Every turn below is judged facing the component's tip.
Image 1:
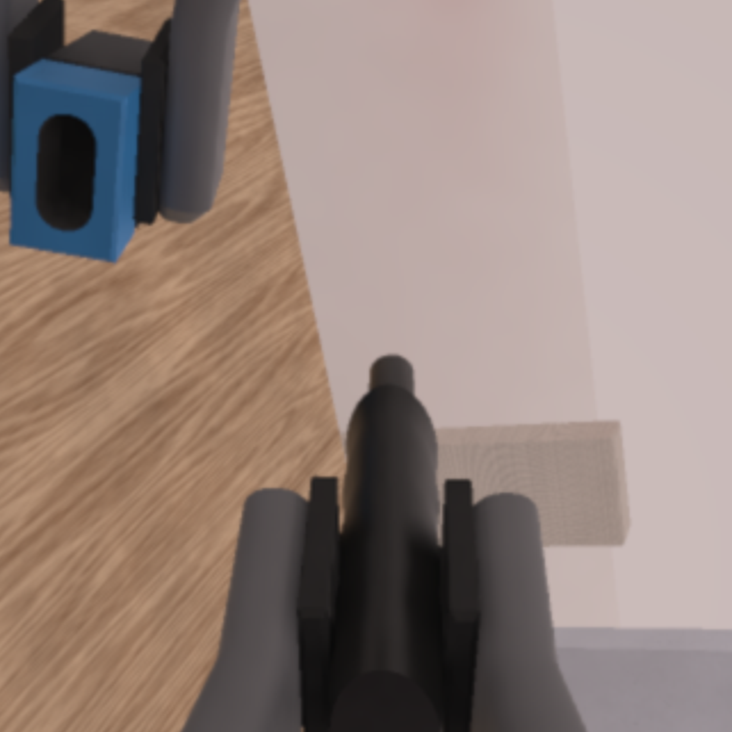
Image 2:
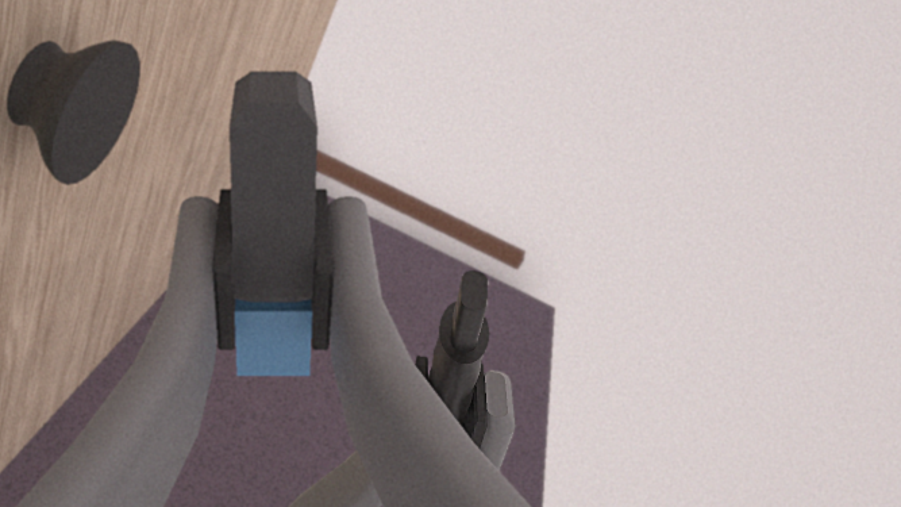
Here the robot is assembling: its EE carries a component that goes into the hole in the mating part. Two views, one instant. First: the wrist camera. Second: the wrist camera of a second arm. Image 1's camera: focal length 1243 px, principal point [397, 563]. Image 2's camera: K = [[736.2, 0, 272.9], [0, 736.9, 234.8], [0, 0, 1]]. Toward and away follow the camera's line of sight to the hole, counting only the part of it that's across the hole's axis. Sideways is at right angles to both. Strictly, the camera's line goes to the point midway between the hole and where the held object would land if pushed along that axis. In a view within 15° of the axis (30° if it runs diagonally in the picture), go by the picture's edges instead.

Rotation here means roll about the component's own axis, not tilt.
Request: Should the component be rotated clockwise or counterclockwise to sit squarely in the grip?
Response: counterclockwise

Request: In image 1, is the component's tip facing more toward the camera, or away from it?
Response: away
